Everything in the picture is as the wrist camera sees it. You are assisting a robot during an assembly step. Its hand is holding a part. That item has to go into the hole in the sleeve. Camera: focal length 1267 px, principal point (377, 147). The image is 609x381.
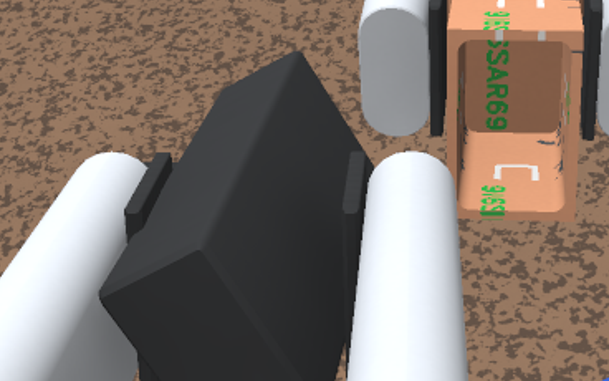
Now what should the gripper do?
Twist the part 29.7° clockwise, as seen from its tail end. Shift the part 25.2 mm right and 6.5 mm closer to the camera. Then slide it straight in.
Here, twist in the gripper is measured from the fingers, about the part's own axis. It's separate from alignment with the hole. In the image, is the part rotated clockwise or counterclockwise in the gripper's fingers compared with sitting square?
counterclockwise
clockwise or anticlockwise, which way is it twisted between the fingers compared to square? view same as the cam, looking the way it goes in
anticlockwise
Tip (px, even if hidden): (303, 137)
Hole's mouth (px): (512, 128)
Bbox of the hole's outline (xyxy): [456, 39, 572, 212]
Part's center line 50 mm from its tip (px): (212, 358)
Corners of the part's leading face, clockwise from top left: (225, 91), (298, 52), (381, 182), (309, 217)
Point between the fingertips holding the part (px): (265, 240)
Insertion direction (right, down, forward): [0.10, -0.38, 0.92]
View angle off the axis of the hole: 21.5°
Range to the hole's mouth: 15.9 cm
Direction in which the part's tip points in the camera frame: [0.11, -0.40, 0.91]
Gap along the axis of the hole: 2.0 mm
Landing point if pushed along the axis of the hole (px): (306, 131)
